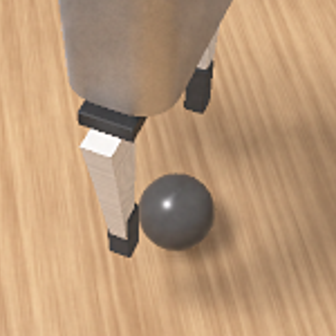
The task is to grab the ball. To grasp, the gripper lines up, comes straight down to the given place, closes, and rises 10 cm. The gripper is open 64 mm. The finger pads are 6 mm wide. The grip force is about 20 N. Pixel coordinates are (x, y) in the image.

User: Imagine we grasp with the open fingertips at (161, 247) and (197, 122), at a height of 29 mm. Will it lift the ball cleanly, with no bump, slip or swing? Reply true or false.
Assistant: false
